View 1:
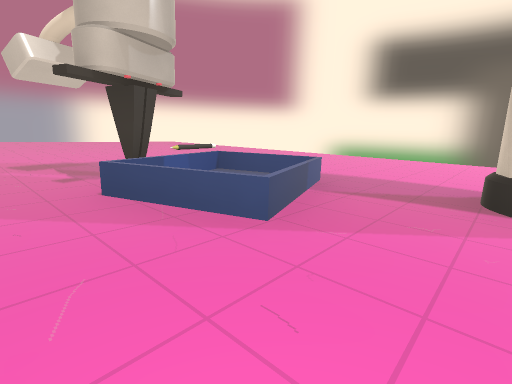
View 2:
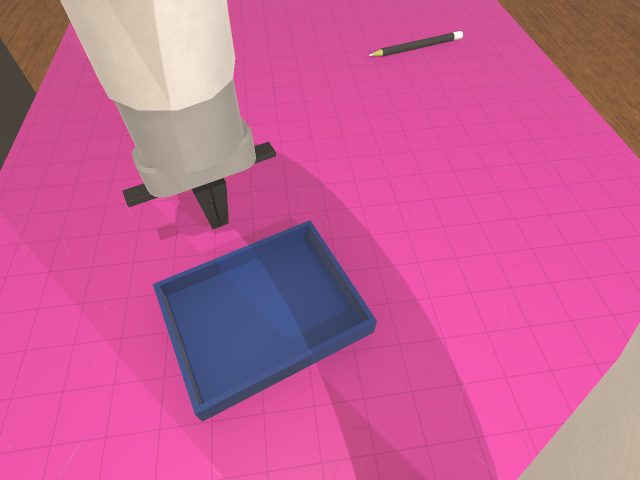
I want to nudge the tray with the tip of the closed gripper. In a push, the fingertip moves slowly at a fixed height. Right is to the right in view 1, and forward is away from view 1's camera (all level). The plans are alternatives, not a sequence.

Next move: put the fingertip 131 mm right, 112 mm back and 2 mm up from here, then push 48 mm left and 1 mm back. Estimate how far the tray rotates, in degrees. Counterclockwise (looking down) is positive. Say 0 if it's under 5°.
-18

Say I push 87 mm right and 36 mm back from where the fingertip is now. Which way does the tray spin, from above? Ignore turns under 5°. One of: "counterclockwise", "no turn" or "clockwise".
no turn

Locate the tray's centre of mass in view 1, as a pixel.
(232, 178)

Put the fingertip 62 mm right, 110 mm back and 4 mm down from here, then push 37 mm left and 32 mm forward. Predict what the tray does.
It slides, and turns clockwise by about 10° (seen from above).

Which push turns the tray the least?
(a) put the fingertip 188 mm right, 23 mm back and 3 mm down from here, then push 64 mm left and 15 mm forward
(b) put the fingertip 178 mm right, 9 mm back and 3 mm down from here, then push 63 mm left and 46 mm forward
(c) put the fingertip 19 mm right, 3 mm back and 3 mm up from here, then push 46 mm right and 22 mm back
(c)

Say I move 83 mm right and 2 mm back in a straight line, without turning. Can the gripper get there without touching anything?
No

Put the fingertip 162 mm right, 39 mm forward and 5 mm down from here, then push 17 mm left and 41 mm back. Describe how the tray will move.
It slides, and turns clockwise by about 10° (seen from above).

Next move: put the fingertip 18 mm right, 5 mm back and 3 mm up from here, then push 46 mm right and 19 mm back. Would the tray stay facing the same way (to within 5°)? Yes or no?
Yes

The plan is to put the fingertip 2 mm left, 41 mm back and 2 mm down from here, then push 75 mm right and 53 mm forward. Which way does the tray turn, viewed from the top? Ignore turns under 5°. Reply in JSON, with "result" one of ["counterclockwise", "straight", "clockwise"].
{"result": "clockwise"}

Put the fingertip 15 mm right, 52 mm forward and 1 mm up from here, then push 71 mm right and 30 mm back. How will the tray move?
It slides, and turns clockwise by about 15° (seen from above).
